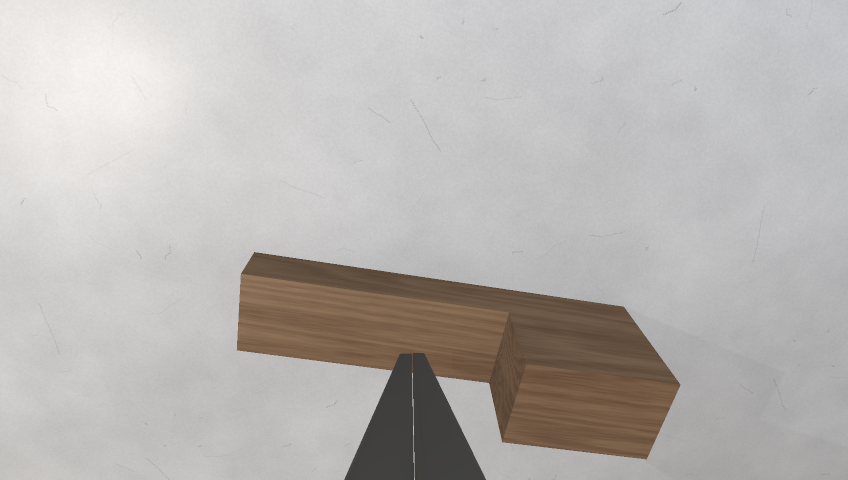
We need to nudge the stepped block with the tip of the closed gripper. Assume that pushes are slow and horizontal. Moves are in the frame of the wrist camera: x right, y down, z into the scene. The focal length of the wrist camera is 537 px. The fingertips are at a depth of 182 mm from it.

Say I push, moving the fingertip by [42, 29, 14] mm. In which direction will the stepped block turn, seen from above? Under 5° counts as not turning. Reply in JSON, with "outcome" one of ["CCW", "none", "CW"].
{"outcome": "CCW"}
